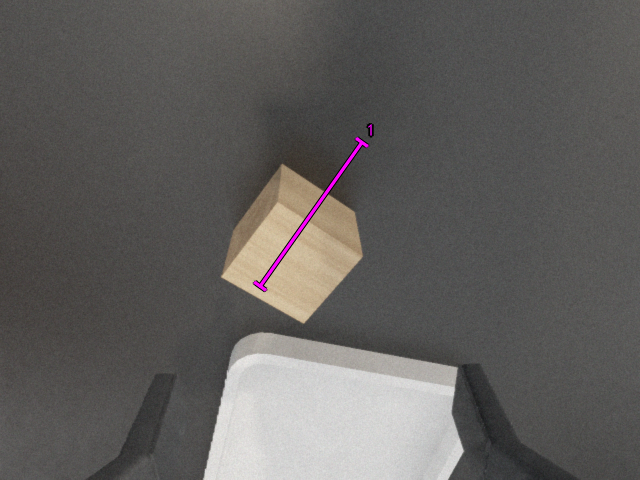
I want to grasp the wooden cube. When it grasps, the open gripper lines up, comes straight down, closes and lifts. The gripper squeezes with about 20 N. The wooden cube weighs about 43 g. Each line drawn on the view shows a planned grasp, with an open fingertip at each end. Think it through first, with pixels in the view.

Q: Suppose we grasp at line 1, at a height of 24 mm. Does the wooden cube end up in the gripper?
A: Open fingertips: (260, 286) and (361, 142)
Way in: clear.
The fingers overlap it by 18 mm from their tips.
Width at the pads: 40 mm
Once gripped, the pads press on it head-on.
Weight: about 43 g
Center of mass: (292, 242), 1 mm horizontally from the middle of where it's gripped
The pads can hold that.
Answer: Yes.
